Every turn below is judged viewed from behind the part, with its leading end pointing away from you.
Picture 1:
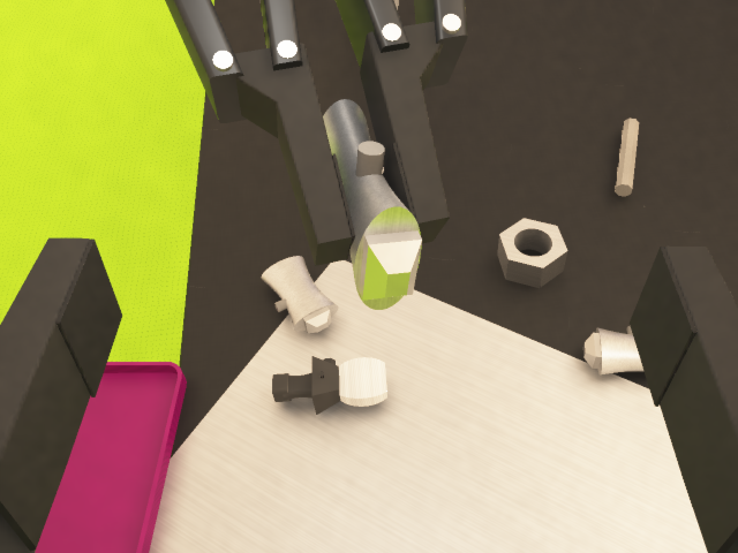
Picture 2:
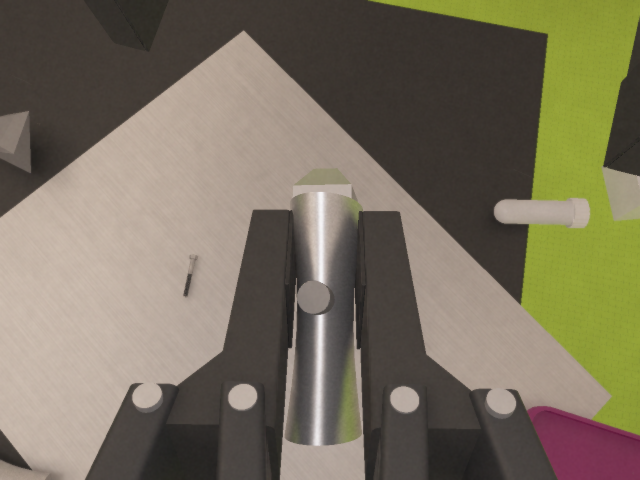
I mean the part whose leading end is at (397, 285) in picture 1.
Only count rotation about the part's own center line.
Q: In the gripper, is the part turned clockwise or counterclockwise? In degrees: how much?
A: 8° counterclockwise
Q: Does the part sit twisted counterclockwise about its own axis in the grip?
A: yes
